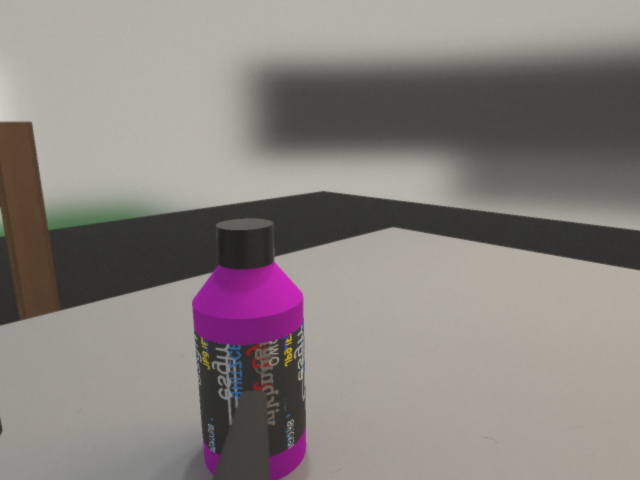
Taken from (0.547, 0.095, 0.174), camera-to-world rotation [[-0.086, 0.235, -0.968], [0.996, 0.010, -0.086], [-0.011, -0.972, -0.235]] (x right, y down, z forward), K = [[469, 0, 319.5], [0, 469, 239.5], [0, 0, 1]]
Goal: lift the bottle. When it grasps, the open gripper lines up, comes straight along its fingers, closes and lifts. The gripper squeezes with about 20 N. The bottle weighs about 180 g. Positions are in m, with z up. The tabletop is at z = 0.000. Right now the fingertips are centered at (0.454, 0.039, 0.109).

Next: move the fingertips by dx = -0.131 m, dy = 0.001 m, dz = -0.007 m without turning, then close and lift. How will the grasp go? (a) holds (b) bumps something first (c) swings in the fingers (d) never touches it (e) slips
a

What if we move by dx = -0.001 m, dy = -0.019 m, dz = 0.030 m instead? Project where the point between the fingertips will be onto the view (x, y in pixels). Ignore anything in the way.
(29, 289)

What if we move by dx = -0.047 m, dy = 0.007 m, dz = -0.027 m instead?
(215, 401)

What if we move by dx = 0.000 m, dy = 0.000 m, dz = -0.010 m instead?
(126, 448)

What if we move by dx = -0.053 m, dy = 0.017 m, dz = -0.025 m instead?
(249, 390)

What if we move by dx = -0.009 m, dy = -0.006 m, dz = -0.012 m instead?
(121, 433)

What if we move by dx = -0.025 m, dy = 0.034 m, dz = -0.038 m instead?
(284, 479)

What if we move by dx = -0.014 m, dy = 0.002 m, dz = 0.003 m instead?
(152, 371)

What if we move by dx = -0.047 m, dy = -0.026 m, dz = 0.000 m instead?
(115, 328)
